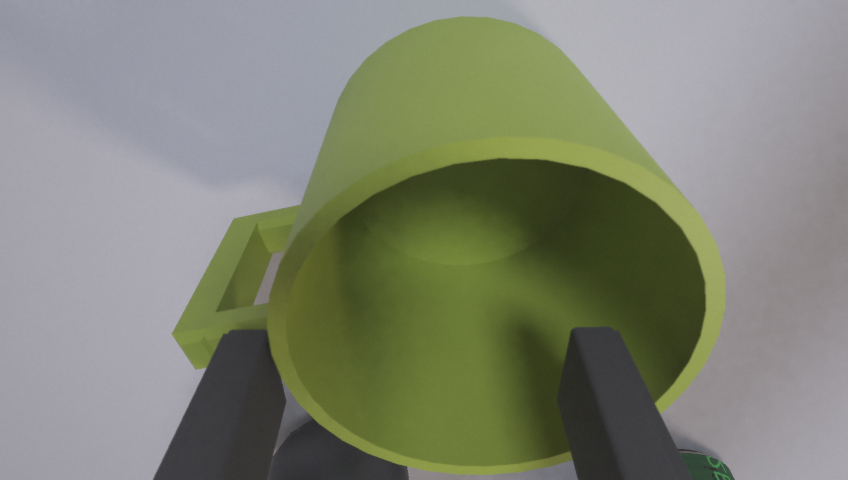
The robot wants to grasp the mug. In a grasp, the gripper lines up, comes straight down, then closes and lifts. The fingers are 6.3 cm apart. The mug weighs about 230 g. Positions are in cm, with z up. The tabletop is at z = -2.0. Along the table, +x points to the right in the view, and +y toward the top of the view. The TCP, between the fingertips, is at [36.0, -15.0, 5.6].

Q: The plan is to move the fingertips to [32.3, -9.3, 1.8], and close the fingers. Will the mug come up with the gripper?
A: No

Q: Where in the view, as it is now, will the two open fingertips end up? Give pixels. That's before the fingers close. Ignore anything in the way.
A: [110, 58] and [395, 57]

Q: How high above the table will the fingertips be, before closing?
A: 3.8 cm
